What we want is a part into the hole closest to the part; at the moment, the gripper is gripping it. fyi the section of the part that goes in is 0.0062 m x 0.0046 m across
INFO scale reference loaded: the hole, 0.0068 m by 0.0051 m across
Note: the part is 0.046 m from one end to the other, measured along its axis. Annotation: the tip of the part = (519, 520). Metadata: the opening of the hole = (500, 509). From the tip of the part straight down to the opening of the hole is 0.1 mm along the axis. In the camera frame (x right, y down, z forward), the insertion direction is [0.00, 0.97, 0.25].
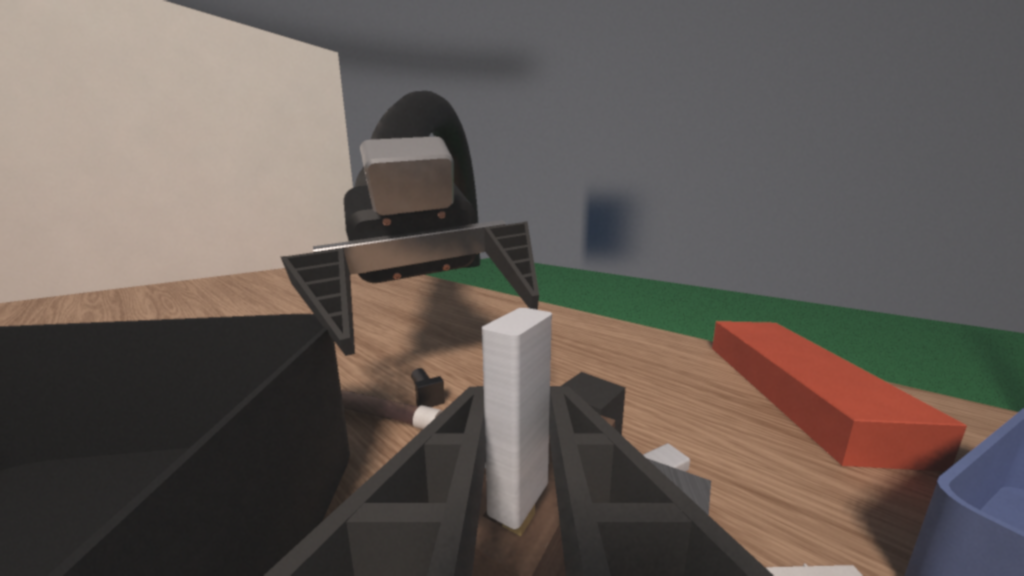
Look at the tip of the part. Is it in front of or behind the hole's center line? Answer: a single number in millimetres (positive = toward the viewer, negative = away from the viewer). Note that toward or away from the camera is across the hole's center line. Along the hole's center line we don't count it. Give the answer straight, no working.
3.1

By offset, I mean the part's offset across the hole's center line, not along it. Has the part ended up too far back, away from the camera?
No

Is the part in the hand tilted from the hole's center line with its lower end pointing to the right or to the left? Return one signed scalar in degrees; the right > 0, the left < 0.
0

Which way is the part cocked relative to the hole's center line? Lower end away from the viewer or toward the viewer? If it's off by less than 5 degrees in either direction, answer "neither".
neither

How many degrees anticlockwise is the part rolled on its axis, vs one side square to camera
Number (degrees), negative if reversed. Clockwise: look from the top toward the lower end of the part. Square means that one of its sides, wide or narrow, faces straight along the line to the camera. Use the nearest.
-30

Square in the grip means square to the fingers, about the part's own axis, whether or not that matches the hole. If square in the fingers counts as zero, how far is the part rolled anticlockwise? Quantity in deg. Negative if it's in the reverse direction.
-30
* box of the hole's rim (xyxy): [482, 494, 517, 526]
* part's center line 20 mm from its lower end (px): (519, 442)
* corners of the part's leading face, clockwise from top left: (517, 506), (535, 514), (521, 537), (502, 527)
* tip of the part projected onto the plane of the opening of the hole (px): (519, 521)
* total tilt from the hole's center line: 0 degrees
